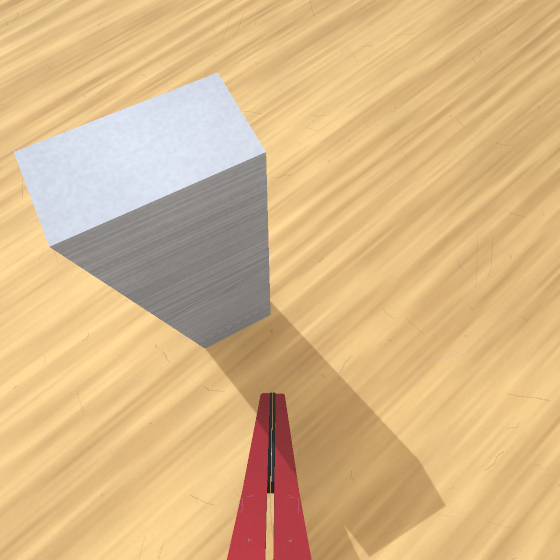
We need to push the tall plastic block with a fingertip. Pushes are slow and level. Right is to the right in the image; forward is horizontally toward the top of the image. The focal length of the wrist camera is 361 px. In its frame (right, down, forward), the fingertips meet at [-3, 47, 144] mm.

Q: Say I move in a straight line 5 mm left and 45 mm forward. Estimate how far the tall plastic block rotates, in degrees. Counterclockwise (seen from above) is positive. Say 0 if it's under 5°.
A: 37

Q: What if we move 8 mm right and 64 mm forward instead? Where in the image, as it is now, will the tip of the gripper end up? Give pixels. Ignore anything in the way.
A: [291, 249]

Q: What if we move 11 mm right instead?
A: [301, 398]

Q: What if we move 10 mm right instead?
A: [297, 398]
